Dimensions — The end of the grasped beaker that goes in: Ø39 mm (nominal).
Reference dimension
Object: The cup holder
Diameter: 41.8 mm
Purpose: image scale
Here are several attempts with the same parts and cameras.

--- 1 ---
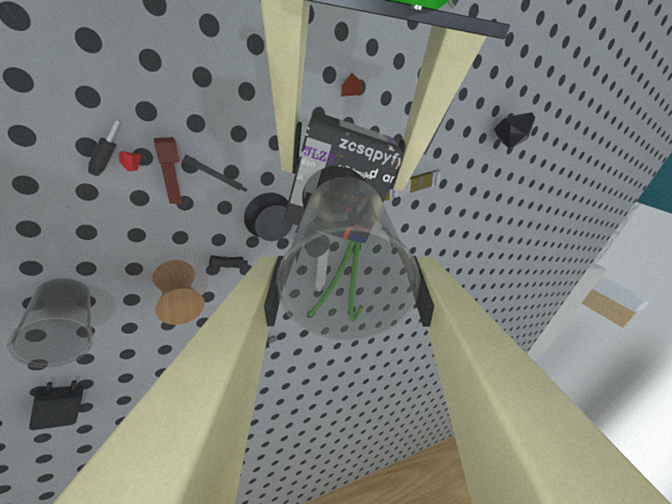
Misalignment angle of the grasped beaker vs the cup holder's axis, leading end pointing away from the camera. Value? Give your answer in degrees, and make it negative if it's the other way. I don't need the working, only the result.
0

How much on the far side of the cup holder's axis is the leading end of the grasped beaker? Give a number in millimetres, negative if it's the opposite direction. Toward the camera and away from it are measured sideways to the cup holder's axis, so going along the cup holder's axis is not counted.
-6.9
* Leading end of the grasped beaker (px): (344,214)
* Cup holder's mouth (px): (336,199)

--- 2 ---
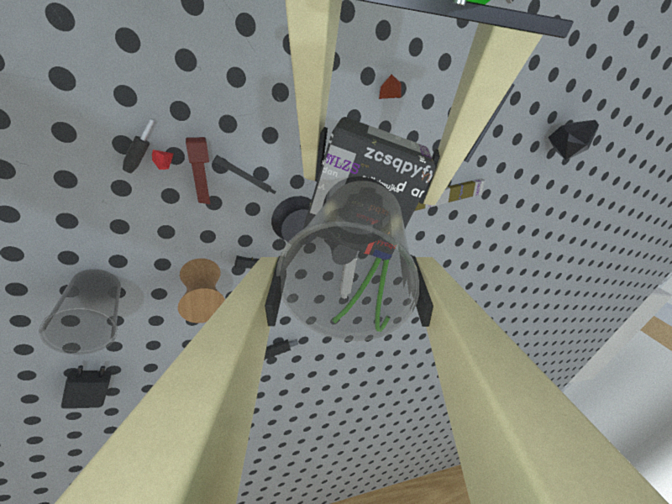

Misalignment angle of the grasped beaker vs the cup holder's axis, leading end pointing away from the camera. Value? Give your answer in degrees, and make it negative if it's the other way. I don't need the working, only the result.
3

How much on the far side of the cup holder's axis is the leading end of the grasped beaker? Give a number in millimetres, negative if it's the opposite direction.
-5.4
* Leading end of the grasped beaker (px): (362,218)
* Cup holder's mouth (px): (359,212)
